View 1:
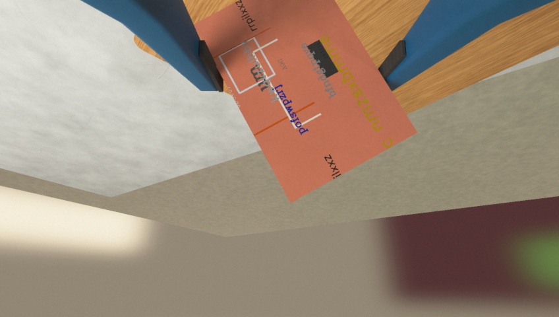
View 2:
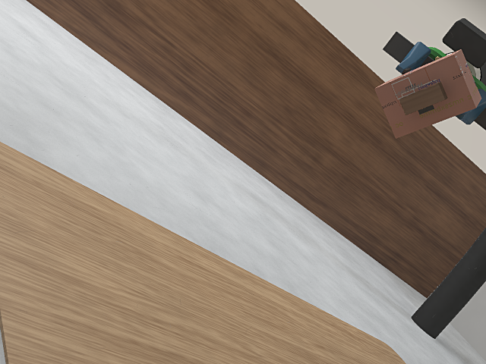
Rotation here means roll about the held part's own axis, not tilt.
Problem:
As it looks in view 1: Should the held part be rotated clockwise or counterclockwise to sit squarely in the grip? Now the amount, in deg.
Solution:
Clockwise, 29 degrees
